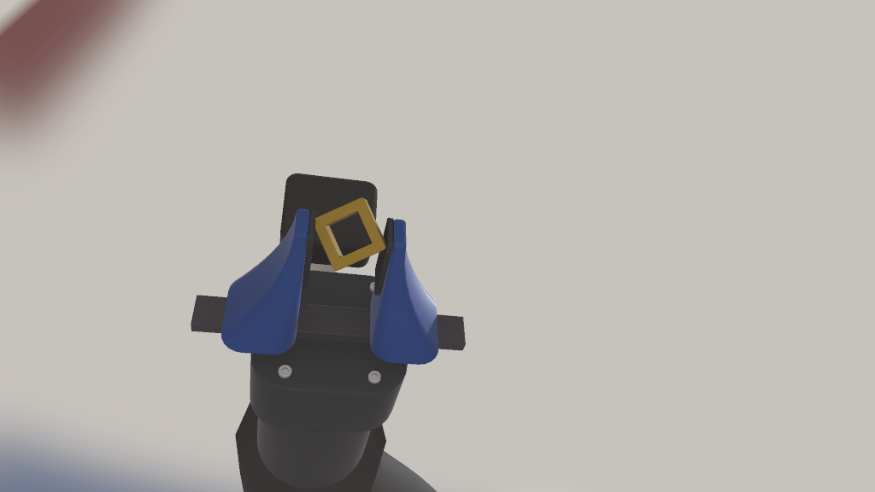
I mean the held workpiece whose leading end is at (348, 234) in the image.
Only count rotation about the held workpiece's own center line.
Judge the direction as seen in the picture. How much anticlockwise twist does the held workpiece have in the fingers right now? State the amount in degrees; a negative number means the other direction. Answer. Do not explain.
30

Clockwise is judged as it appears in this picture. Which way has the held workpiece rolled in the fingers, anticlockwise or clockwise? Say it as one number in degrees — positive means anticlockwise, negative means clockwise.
30

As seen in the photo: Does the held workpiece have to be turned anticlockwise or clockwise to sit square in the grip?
clockwise

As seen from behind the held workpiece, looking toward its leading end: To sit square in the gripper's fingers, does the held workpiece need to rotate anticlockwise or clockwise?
anticlockwise
